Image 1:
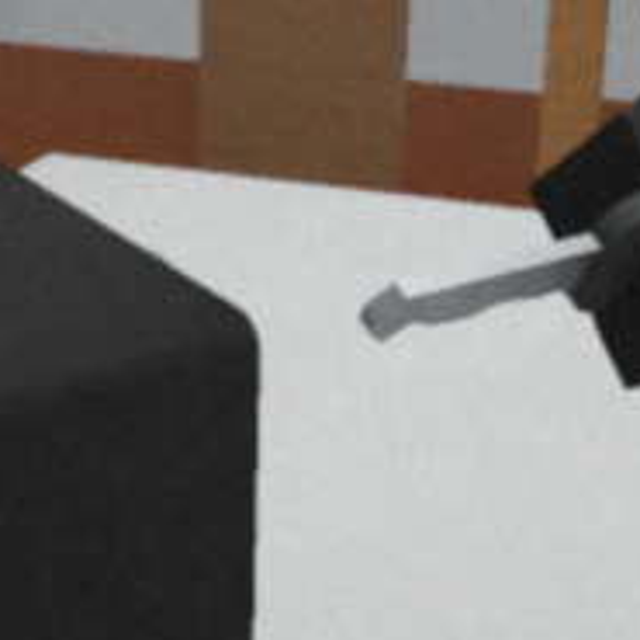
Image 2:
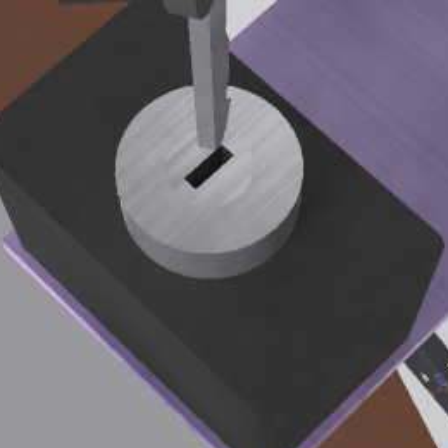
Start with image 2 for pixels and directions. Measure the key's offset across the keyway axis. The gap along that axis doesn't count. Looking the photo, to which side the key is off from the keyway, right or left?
Right

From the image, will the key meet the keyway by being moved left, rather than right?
Yes

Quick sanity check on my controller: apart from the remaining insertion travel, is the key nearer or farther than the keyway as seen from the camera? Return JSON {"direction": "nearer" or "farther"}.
{"direction": "nearer"}

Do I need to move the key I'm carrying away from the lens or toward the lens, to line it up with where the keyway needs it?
I need to move it away from the lens.

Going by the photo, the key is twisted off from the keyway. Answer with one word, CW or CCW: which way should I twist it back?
CW

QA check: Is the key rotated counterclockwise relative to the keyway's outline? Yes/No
Yes

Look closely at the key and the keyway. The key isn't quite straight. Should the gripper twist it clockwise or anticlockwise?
clockwise
